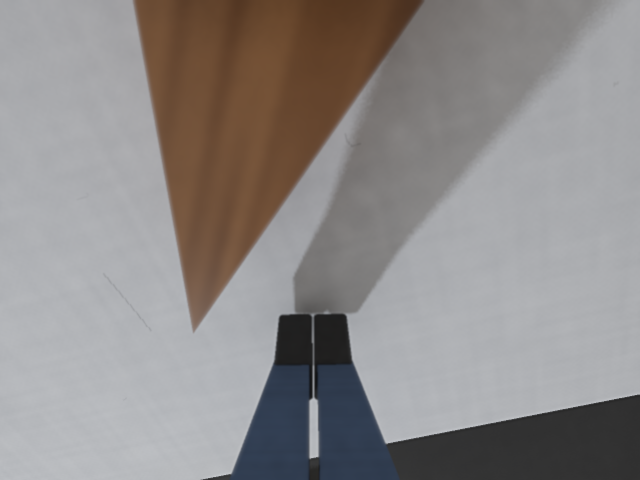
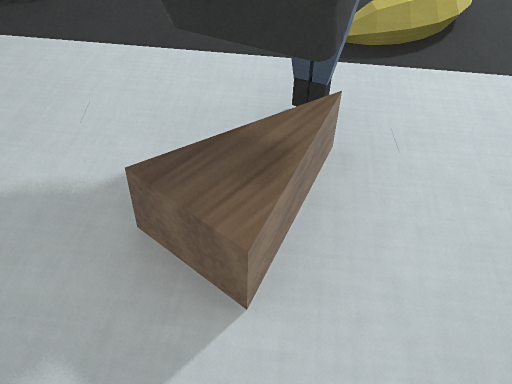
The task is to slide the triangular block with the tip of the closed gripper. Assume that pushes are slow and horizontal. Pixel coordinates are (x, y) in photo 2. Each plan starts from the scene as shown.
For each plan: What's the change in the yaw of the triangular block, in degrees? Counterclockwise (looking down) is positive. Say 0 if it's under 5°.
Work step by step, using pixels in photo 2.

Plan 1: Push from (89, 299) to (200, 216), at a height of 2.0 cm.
Center of mass: (245, 190)
The line of the push goes through the center of mass.
That leaves almost no lever to turn it.
Answer: 0

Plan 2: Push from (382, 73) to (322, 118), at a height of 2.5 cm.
Center of mass: (245, 190)
Looking along the push, its line passes 0.1 cm left of the center of mass.
That leaves almost no lever to turn it.
Answer: 0
